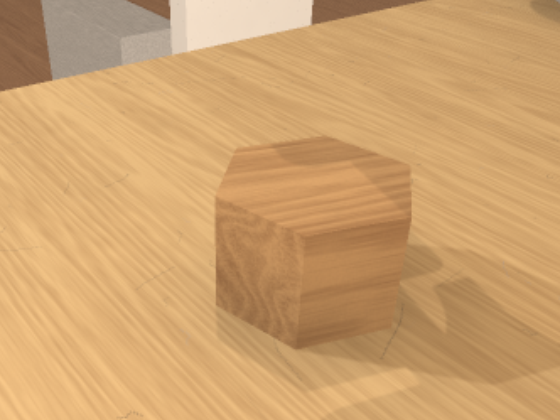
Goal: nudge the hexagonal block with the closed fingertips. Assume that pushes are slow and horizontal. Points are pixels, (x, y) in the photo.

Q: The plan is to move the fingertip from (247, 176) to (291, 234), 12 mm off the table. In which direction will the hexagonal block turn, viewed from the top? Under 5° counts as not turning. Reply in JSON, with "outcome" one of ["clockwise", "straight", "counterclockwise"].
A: {"outcome": "straight"}
